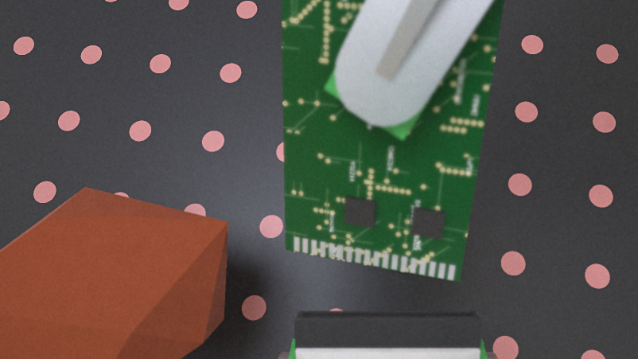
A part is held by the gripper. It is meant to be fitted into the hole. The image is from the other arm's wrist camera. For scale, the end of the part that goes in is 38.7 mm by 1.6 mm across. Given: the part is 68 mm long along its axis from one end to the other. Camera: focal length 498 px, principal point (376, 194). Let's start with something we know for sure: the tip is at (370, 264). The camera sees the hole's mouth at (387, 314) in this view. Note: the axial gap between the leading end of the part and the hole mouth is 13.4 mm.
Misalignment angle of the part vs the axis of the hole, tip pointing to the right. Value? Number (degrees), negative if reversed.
-4
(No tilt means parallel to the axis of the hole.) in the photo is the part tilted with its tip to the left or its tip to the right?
left
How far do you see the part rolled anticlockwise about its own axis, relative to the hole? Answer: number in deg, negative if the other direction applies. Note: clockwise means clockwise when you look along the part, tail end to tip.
-13
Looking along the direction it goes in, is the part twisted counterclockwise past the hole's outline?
No.
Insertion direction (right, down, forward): [0.00, 0.99, 0.13]
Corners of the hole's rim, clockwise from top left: (303, 312), (472, 312), (474, 316), (301, 316)
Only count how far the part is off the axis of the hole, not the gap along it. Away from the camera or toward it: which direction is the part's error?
Toward the camera.
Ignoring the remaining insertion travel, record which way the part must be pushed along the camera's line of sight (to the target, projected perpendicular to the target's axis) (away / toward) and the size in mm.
Away, 5.3 mm
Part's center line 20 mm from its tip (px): (376, 179)
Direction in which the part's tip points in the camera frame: [-0.06, 0.91, 0.42]
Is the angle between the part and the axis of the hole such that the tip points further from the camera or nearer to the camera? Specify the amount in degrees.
17 degrees further
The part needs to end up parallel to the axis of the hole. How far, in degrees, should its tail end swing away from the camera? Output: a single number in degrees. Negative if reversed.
+17
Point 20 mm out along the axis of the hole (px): (388, 229)
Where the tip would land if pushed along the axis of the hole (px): (370, 323)
